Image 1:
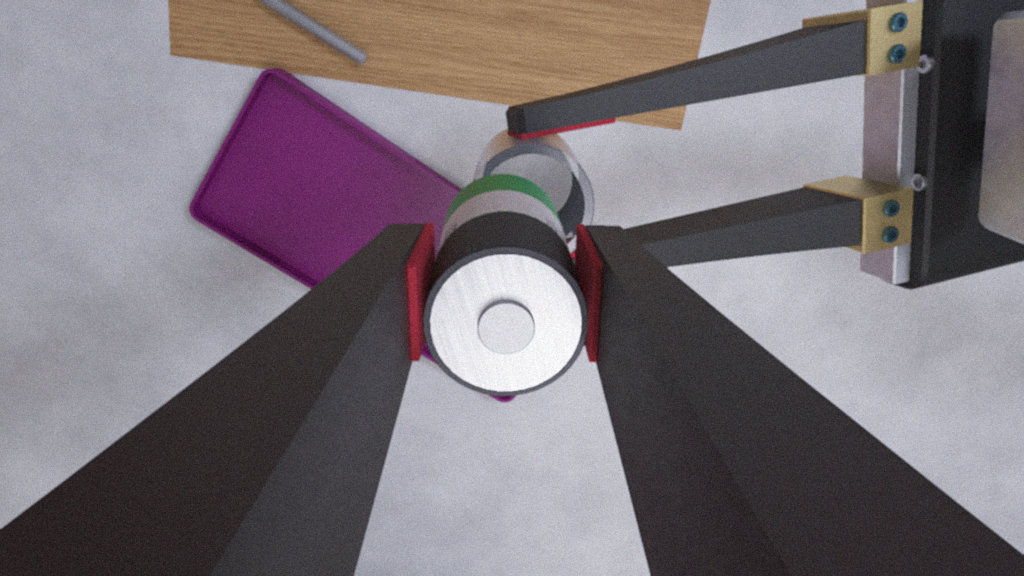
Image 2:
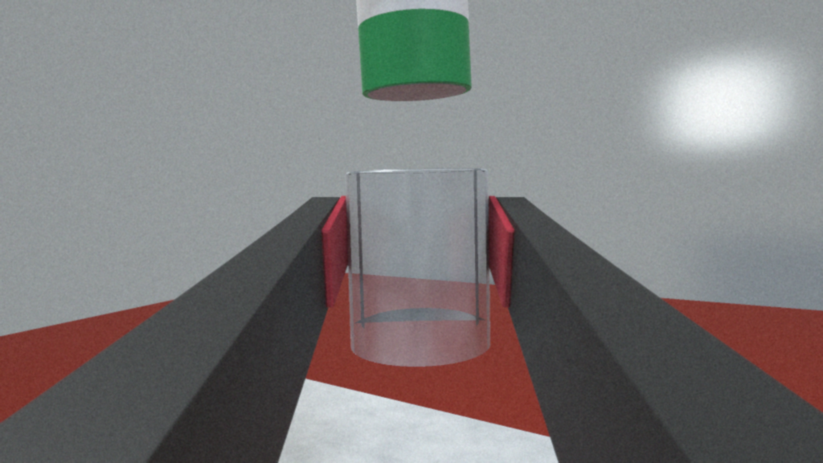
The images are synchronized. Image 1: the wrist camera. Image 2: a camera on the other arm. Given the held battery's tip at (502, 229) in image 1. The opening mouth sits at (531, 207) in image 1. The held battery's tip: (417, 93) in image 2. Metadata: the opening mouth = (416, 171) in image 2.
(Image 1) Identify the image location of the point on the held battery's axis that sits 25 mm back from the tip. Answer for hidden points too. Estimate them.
(503, 268)

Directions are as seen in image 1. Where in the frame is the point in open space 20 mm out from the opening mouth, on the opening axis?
(534, 228)

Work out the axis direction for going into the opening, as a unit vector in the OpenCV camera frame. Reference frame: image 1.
[-0.02, -0.35, 0.94]

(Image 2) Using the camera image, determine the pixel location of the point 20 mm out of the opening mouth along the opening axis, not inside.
(414, 81)

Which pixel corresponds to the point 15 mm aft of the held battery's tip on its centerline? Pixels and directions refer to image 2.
(413, 28)

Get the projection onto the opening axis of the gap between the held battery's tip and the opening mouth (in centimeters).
1.87

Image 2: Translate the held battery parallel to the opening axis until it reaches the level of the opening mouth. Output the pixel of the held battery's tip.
(418, 172)

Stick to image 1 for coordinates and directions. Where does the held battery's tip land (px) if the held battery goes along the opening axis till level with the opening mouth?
(502, 210)

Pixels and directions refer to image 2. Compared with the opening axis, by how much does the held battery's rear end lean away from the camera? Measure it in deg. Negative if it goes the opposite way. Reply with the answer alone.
-1

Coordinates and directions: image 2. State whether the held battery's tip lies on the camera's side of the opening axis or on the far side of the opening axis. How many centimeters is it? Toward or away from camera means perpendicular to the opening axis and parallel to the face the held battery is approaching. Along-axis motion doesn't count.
0.73 cm to the far side

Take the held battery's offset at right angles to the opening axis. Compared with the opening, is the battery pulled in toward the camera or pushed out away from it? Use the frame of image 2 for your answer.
Pushed out

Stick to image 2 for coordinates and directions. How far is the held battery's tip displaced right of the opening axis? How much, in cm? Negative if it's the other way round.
0.05

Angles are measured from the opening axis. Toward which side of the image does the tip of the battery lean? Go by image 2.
Right

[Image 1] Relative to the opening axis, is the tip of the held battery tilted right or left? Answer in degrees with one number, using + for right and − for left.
-1
